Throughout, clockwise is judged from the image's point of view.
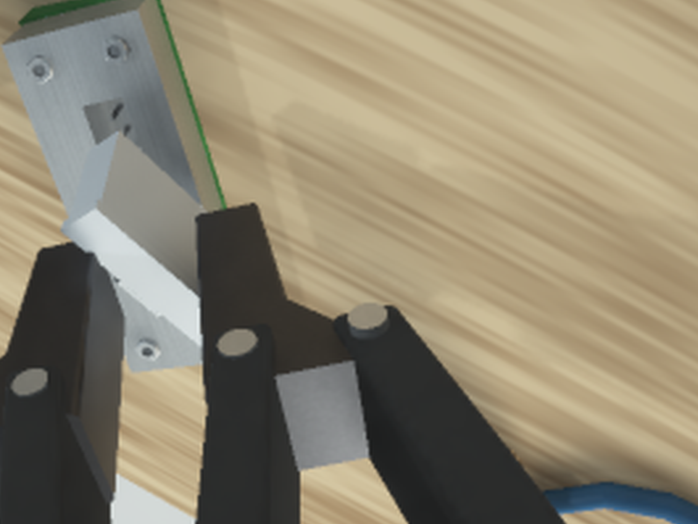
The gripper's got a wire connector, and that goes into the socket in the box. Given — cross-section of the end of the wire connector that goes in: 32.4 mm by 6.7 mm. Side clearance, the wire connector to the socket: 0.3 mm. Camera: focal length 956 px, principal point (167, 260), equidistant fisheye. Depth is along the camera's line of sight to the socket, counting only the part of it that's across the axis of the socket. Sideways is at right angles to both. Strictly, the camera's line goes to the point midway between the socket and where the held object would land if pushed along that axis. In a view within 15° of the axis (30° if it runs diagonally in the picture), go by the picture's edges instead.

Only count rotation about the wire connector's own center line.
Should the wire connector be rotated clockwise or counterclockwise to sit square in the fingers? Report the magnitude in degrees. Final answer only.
Clockwise, 28°
